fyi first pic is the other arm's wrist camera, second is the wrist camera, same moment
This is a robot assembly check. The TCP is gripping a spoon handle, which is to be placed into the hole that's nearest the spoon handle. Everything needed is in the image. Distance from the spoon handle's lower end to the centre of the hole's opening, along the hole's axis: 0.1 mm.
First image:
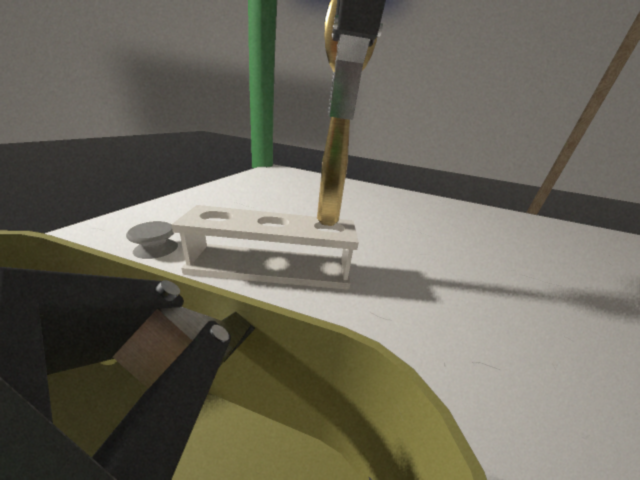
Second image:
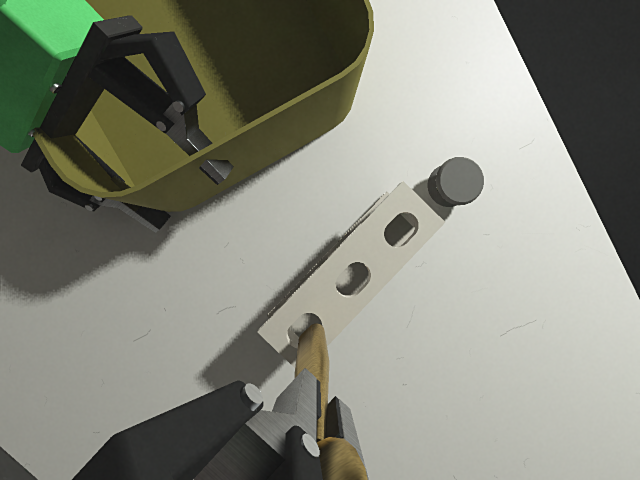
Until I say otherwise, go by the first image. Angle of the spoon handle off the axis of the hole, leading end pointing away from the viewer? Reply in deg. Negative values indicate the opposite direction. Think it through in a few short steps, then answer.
If it were straight, the spoon handle would be seen about 65° from end-on
It's seen about 65° from end-on
Its tail end leans 65 - 65 = 0°
=> 0

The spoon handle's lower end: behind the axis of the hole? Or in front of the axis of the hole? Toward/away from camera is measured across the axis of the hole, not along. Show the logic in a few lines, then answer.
The first image: leading end at [327, 223], hole at [329, 226]
The second image: leading end at [311, 333], hole at [304, 330]
Let g be the gap along the axis, d the offset away from the first image's camera, and s the offset to the right in the first image
s ≈ -1.9 mm
In the first image it looks 1.9 mm out along the axis: 0.9 g + 0.44 d = 1.9
In the second image it looks 4.3 mm across the axis (right is positive): 0.72 d - 0.69 s = 4.3
Solving: g = 0.1 mm, d = 4.2 mm
=> behind

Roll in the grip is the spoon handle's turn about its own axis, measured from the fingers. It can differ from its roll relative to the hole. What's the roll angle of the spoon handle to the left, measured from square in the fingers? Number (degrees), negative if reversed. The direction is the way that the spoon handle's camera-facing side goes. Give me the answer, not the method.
4
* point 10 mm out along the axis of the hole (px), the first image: [331, 214]
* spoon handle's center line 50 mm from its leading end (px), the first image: [336, 154]
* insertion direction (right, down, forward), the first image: [-0.10, 0.87, 0.49]
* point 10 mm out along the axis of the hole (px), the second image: [304, 336]
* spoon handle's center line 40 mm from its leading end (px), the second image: [311, 363]
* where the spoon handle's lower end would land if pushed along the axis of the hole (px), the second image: [311, 333]
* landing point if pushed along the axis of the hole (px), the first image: [327, 224]
